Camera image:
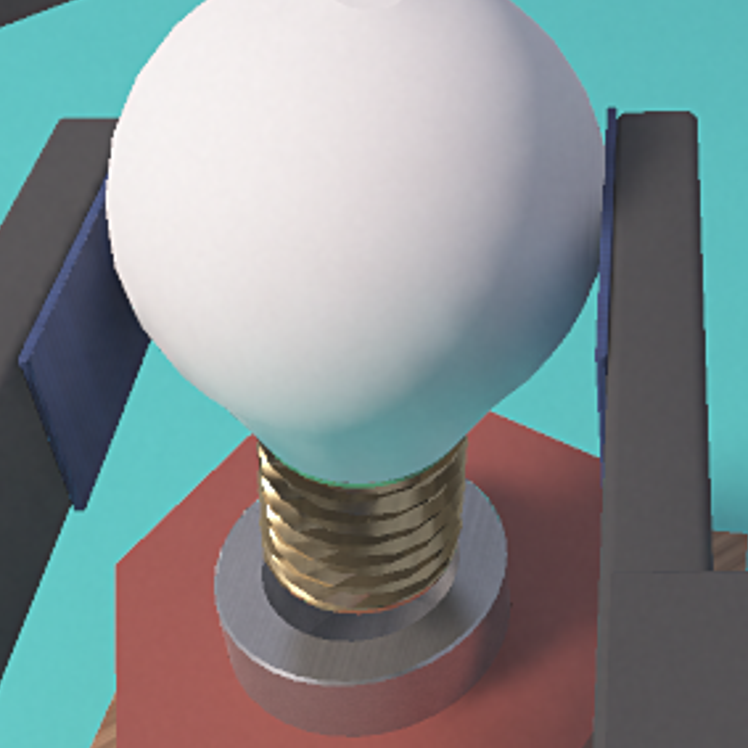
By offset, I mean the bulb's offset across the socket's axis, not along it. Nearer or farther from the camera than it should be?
nearer
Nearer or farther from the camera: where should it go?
farther
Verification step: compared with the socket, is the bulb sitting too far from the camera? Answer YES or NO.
NO
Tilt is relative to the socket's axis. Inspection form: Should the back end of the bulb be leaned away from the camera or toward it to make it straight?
The back end should be leaned 2.6° away from the camera.
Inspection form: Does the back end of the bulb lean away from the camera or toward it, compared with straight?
The back end leans 2.6° toward the camera.
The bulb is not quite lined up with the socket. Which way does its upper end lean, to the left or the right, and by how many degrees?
To the right, 6.0°
